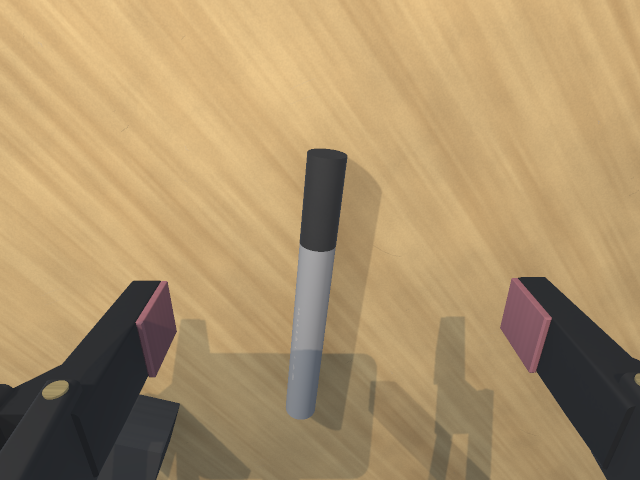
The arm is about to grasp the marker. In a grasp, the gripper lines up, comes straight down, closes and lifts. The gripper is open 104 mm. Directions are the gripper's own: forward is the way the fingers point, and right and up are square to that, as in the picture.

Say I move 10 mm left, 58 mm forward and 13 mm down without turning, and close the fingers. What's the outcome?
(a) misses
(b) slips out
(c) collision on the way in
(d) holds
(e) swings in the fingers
d
